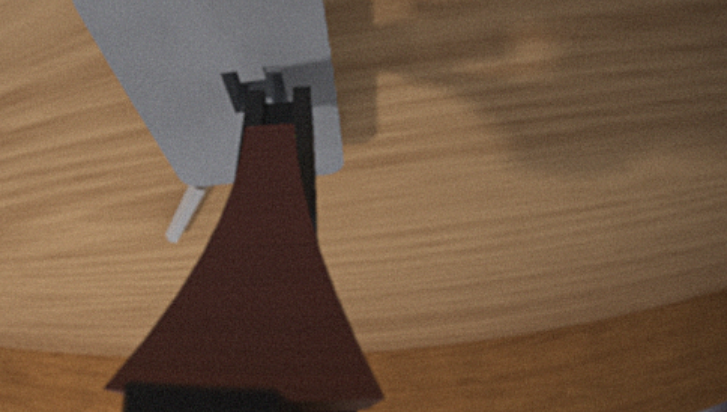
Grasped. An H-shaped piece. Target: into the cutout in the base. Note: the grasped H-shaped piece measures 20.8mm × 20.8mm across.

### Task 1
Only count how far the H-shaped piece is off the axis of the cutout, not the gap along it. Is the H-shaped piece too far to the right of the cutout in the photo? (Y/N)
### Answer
Y
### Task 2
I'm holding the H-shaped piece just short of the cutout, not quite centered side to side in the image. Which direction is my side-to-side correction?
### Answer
Leftward.
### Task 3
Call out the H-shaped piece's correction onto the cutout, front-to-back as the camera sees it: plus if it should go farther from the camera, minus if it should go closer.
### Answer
+1.8 mm
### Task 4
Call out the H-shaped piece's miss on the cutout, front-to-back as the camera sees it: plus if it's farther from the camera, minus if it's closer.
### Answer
-1.8 mm
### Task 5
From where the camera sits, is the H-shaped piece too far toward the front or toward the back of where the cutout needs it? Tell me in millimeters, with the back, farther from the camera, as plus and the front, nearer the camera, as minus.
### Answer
-1.8 mm
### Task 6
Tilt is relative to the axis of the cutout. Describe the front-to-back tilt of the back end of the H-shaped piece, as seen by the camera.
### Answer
Leaning toward the camera
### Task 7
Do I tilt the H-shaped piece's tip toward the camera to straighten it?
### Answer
Yes.
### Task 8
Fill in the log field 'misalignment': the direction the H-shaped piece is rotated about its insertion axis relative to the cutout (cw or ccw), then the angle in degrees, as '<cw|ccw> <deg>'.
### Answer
cw 4.1
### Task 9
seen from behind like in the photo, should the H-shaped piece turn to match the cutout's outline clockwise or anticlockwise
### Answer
anticlockwise
